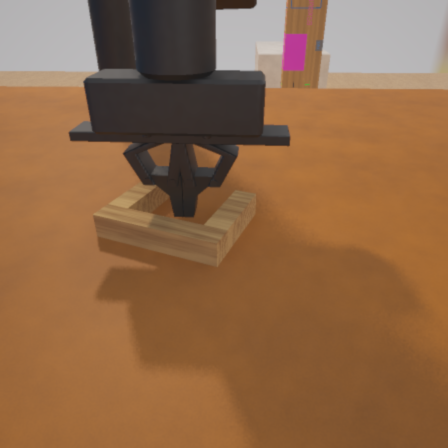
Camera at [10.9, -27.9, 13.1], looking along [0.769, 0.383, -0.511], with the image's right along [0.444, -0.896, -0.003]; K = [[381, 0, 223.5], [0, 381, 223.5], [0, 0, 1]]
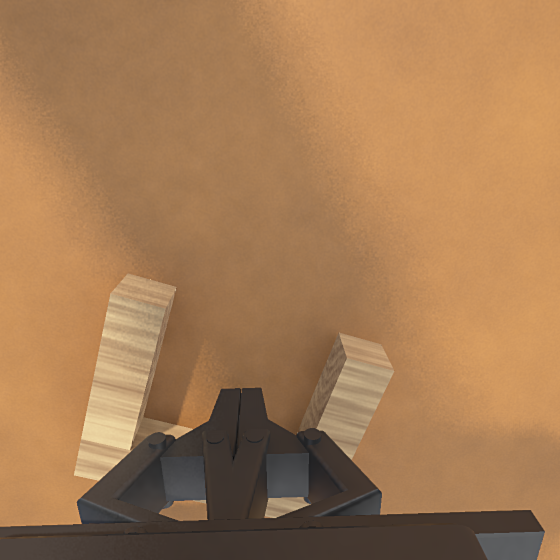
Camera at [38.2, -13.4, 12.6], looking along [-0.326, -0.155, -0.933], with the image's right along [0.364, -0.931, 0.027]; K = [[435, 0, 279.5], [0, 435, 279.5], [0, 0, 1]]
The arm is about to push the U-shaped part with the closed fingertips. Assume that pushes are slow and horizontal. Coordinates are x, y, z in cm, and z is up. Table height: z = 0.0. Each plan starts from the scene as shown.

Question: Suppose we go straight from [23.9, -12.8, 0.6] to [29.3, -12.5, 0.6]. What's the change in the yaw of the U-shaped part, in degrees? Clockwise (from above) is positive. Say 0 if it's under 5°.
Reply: 36

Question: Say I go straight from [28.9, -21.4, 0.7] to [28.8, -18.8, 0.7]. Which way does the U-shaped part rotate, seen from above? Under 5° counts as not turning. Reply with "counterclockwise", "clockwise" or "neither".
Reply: neither

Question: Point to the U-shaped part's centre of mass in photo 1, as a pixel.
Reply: [173, 219]

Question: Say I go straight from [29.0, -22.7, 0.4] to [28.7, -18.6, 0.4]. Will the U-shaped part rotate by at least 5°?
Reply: No

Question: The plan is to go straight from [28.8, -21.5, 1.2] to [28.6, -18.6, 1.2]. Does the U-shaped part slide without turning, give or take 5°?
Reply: Yes.
